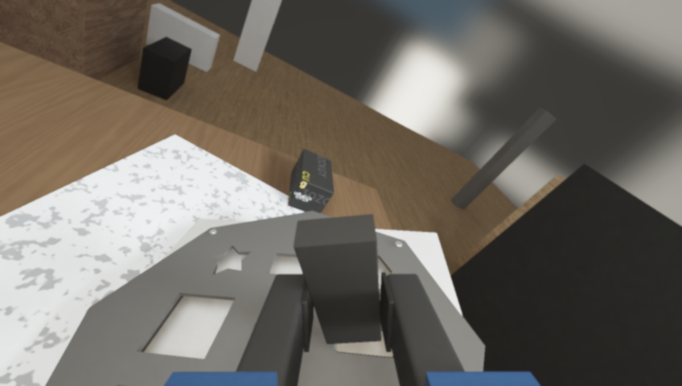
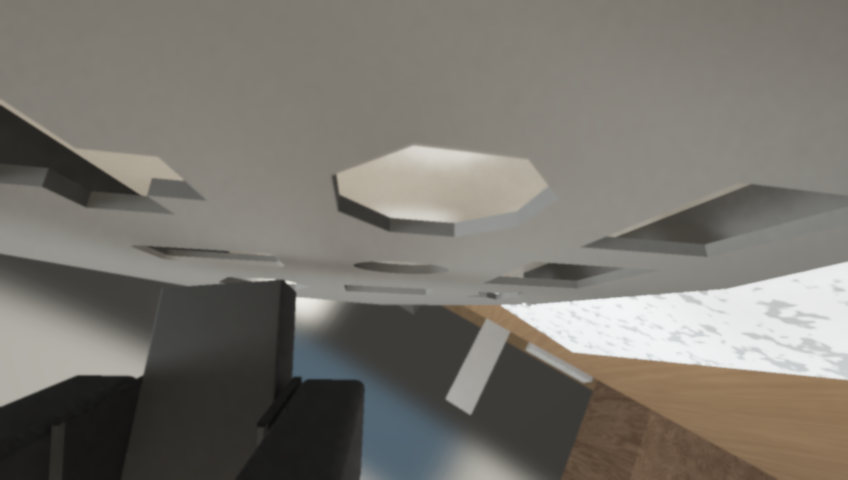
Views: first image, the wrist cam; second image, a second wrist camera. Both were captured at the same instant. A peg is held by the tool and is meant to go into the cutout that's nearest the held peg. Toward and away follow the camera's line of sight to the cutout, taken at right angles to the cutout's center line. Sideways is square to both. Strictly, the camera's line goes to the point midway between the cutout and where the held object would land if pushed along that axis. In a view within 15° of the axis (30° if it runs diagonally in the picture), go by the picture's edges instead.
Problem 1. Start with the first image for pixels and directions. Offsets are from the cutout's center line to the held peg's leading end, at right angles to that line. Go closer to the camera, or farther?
Farther.
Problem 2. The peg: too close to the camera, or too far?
Too close
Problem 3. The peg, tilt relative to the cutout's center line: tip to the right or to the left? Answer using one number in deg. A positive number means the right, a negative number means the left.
6
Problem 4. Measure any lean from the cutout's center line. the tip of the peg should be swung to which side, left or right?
left
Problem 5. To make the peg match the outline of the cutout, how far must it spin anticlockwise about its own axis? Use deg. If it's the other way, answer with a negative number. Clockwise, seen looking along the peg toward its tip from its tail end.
-6
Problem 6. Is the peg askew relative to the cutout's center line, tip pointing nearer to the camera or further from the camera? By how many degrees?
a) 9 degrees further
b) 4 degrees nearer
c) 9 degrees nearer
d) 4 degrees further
a
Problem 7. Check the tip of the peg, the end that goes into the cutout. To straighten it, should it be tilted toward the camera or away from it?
Toward the camera
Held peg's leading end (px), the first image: (353, 329)
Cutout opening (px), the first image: (365, 339)
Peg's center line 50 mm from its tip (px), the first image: (341, 265)
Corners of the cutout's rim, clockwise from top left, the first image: (338, 323), (392, 328), (394, 356), (335, 350)
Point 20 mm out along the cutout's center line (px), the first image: (367, 313)
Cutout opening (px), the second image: (215, 257)
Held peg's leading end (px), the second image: (234, 290)
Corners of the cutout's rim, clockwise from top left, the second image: (133, 246), (268, 254), (281, 266), (167, 259)
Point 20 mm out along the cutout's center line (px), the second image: (197, 344)
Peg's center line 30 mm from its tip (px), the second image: (216, 437)
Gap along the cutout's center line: 8 mm
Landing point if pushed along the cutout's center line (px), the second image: (240, 257)
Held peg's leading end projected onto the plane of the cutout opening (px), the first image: (352, 339)
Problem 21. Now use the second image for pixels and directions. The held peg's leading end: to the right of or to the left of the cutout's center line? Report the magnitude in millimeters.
Right, 5 mm
